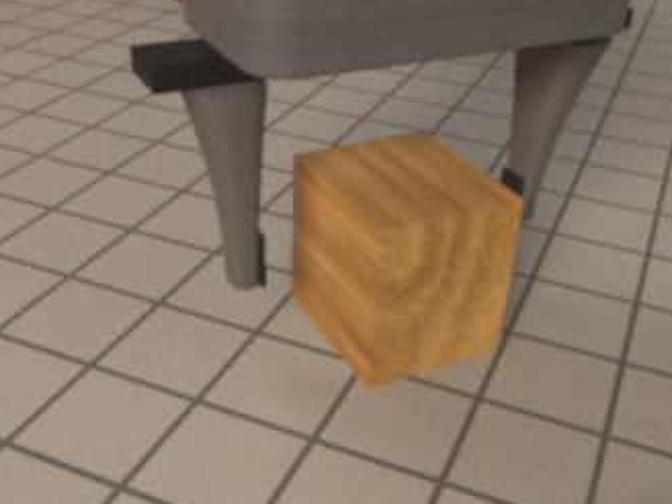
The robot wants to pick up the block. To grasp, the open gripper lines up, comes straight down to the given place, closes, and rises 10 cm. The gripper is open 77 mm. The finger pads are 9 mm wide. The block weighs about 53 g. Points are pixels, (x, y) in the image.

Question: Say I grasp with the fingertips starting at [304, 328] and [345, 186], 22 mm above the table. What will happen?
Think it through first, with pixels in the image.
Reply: Way in: clear.
The fingers overlap it by 25 mm from their tips.
They meet a corner or a slope.
That's too steep for friction to hold.
Answer: It slips out as the fingers close.
